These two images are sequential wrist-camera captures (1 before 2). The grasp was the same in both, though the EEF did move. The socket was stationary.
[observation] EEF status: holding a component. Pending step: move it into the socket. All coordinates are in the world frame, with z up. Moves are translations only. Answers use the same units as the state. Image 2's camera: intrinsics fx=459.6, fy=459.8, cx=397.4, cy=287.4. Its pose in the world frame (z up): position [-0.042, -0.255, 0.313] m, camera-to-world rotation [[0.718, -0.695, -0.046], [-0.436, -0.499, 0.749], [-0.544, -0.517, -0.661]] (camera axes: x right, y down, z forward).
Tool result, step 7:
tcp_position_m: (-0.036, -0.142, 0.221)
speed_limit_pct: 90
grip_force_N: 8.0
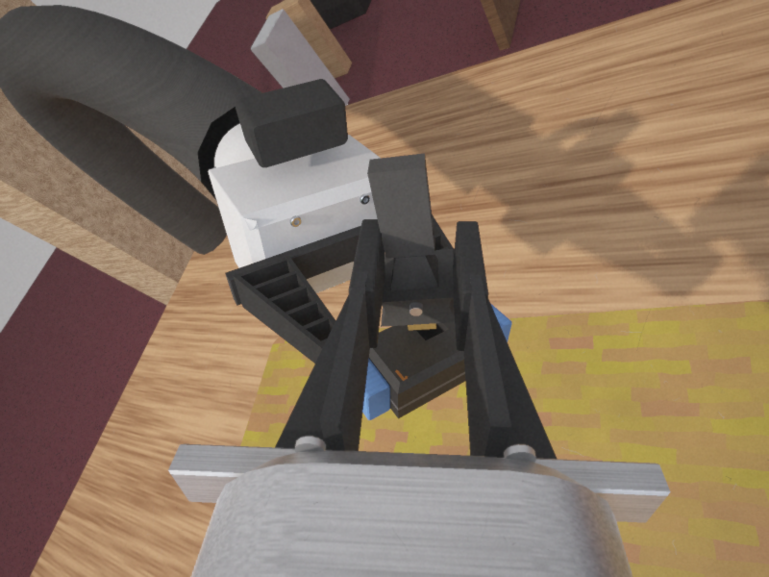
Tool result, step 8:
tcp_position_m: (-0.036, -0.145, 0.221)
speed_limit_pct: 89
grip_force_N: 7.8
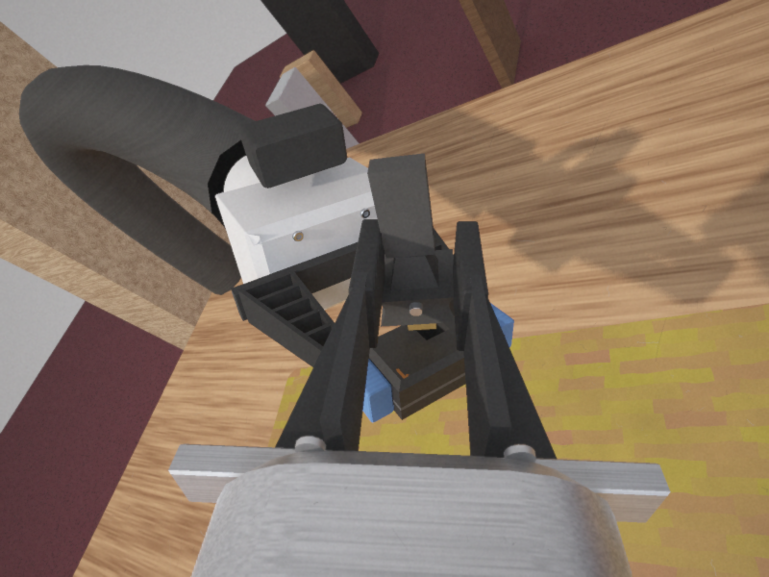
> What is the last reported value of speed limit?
89%
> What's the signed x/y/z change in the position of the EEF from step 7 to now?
(0.000, -0.003, 0.000)
